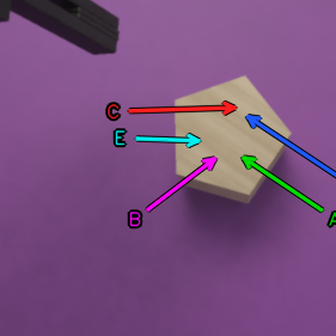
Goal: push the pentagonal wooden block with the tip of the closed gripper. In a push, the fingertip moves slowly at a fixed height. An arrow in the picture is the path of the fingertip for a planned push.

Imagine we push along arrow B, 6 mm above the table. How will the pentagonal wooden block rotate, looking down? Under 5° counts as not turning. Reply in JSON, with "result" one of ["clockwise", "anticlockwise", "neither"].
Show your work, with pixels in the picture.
The push goes from [148, 209] to [214, 159].
In the picture, it goes mostly right.
The center of mass is at [227, 142]. Projected to the push's height, it's at [228, 147].
The push's line passes through the center of mass.
Pushing right, through the center of mass, slides it with almost no turn.
Answer: {"result": "neither"}
